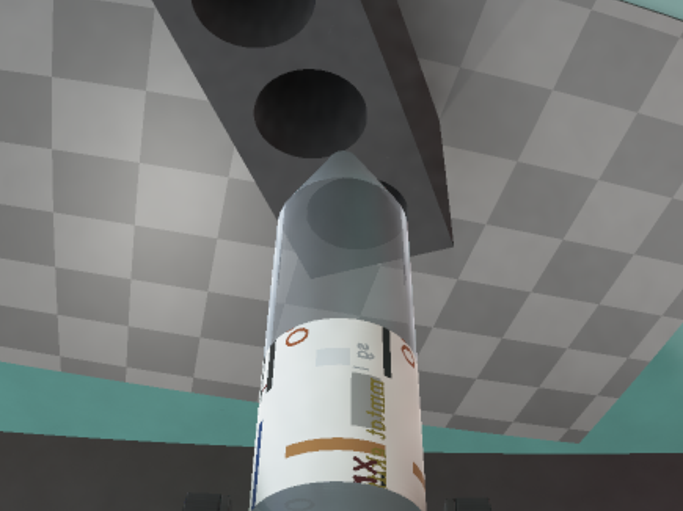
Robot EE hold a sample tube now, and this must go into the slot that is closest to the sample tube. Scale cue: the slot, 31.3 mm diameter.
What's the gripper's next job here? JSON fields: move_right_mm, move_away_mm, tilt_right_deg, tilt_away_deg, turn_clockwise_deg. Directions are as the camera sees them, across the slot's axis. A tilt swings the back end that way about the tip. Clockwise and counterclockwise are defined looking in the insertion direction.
{"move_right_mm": -9.1, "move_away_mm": 6.6, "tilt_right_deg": 0, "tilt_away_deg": 6, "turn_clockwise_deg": 0}

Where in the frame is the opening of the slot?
[310, 115]

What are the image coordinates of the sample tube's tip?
[343, 162]

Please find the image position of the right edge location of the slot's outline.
[367, 117]

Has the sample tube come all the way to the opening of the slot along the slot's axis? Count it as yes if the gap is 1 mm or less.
no

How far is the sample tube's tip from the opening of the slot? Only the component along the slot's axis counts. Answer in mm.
27.2 mm

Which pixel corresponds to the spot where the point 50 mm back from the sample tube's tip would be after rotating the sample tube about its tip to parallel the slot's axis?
[340, 322]

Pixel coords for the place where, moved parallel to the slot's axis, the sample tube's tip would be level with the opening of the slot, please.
[344, 97]
